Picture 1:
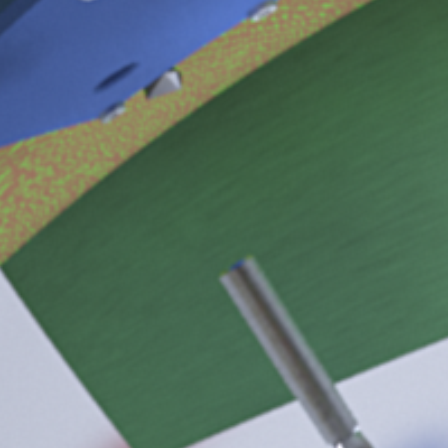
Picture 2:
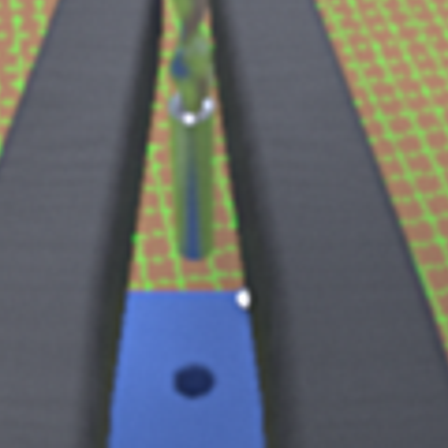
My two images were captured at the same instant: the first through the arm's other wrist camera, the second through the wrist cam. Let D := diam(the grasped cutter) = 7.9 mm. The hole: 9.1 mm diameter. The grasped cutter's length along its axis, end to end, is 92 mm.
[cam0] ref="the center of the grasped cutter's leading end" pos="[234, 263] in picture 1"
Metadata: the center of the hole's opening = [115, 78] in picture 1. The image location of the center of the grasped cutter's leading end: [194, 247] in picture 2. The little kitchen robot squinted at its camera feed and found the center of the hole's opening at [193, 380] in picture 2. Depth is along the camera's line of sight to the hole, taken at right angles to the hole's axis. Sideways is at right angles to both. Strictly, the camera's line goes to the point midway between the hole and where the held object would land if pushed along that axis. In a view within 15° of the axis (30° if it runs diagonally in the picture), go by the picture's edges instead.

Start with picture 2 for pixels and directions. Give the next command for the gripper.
Tilt the grasped cutter's back end 5.8 deg to the far side, pivoting on its leading end. Shift the grasped cutter 1 mm to the near side. Then slide it straight in.

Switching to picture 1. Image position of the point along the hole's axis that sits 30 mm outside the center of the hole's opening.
[196, 207]

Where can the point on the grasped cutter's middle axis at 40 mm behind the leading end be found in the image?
[340, 430]

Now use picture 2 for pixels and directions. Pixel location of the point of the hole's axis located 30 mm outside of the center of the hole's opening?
[194, 294]

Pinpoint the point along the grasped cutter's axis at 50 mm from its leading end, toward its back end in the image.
[190, 65]

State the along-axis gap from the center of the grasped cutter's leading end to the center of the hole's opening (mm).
43 mm

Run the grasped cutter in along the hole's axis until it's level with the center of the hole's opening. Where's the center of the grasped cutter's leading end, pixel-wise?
[193, 378]

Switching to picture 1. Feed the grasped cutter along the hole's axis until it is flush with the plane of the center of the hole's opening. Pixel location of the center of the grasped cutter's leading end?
[117, 77]
